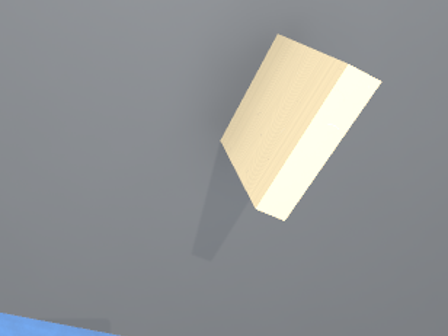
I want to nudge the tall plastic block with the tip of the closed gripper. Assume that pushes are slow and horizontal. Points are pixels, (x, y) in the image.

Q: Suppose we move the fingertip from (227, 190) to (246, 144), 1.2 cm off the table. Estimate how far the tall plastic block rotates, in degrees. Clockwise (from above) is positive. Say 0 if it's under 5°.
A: 0
